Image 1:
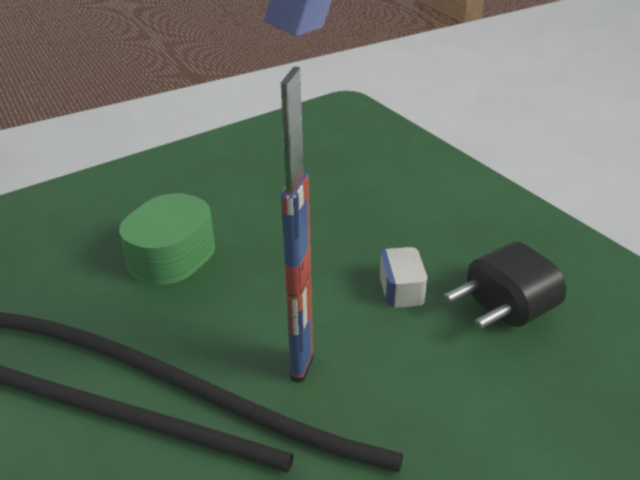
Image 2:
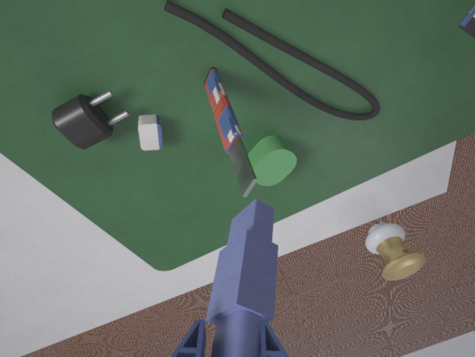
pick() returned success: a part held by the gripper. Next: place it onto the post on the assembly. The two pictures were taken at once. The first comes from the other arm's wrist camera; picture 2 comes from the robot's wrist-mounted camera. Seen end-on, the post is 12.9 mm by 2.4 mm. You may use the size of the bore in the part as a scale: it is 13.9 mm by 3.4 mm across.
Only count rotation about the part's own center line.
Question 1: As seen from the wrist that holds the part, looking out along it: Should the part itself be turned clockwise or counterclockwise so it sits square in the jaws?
counterclockwise

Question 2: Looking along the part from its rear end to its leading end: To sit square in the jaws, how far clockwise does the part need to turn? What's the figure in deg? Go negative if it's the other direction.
-31
